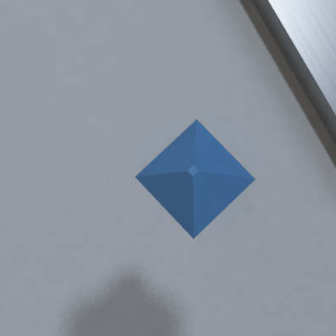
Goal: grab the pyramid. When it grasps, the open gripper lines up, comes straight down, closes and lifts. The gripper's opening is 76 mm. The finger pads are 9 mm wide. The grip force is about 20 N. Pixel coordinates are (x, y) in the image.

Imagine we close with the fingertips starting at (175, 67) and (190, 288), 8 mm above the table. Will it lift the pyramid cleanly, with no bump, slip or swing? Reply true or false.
false
